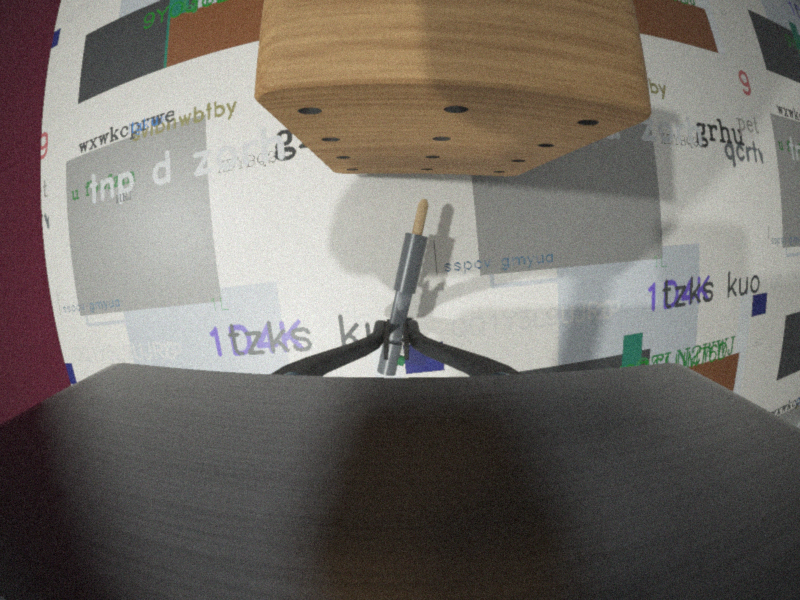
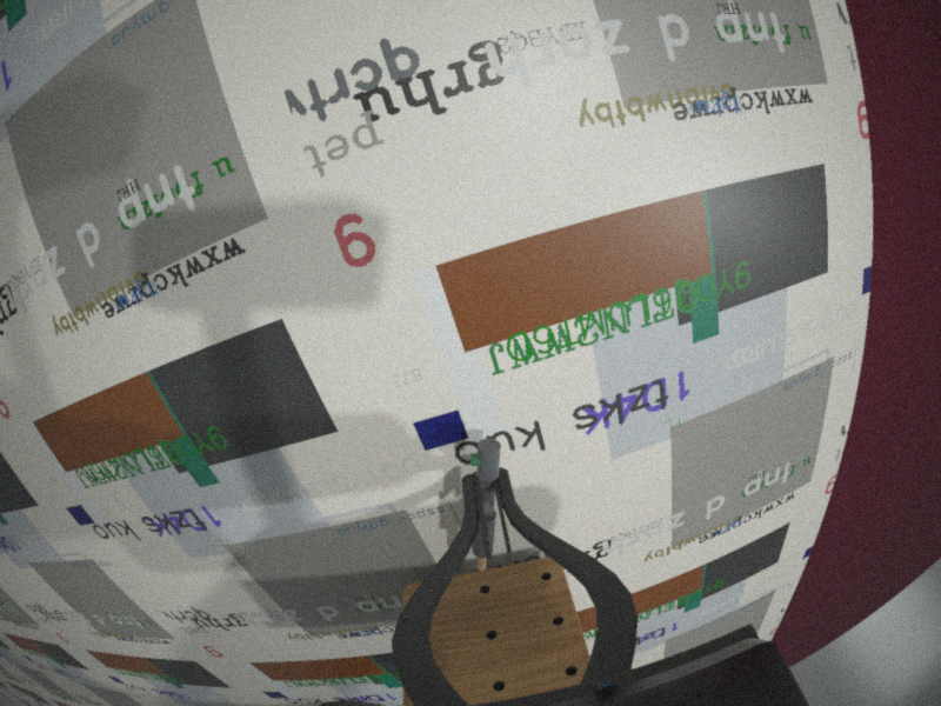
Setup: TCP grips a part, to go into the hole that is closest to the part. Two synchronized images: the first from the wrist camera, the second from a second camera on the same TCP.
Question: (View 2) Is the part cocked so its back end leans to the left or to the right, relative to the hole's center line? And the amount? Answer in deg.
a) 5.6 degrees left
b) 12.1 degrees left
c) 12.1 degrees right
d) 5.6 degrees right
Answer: c
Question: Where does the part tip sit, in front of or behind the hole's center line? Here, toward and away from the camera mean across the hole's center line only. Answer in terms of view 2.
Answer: Behind
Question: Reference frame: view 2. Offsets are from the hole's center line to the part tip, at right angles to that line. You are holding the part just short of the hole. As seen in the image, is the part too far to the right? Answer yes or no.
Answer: Yes
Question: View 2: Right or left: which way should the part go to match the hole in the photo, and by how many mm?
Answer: Left, 1 mm
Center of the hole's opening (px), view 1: [426, 169]
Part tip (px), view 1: [424, 199]
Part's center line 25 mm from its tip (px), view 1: [410, 264]
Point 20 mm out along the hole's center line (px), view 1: [426, 224]
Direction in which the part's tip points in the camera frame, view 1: [0.21, -0.97, -0.13]
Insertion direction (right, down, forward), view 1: [0.00, -0.99, -0.15]
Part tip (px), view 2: [481, 569]
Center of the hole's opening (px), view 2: [484, 589]
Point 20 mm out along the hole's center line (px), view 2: [476, 563]
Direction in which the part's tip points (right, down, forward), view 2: [-0.02, 0.91, 0.42]
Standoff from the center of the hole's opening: 11 mm
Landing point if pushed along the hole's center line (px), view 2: [485, 583]
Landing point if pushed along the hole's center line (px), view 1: [424, 170]
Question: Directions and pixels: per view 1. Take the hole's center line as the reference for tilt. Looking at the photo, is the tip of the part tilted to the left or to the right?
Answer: To the right.
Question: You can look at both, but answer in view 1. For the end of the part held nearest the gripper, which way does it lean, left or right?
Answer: left
